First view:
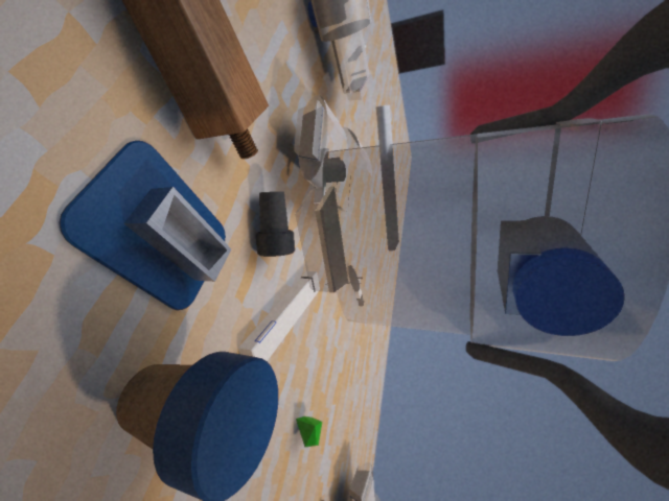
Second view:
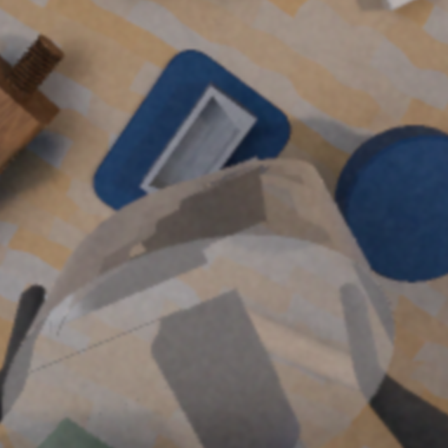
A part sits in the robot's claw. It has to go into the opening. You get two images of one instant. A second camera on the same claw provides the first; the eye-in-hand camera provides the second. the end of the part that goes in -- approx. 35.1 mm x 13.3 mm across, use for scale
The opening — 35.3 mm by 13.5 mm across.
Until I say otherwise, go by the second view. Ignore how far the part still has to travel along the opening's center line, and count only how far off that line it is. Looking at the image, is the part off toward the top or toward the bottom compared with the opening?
It's off toward the bottom of the image.
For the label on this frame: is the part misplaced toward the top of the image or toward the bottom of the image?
Bottom
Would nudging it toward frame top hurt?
No
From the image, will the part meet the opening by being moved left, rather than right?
Yes
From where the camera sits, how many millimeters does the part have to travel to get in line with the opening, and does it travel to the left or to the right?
2.2 mm, to the left
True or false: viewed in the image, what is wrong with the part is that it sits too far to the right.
True
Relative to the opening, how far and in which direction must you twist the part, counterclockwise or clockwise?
Twist it 29.8° counterclockwise.
